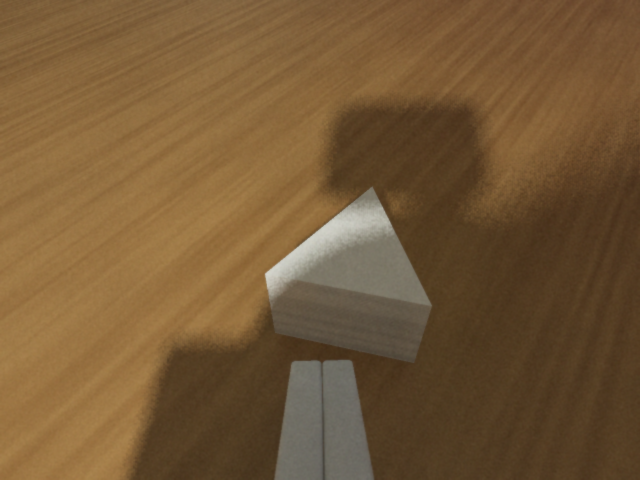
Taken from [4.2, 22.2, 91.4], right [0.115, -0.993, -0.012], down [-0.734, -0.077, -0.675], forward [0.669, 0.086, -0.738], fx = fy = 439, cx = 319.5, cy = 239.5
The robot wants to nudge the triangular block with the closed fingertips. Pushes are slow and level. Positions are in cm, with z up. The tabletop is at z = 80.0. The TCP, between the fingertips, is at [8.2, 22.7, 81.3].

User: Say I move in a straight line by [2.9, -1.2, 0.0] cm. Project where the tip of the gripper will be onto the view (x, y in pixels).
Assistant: [377, 306]

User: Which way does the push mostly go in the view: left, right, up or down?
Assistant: up

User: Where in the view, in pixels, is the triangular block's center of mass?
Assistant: [353, 282]

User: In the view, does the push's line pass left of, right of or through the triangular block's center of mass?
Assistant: Right of it

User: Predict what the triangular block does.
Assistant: It slides, and turns counterclockwise by about 20° (seen from above).

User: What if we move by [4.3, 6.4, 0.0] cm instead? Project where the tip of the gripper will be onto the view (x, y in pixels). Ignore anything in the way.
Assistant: [131, 248]

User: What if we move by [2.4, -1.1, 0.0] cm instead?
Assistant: [373, 324]
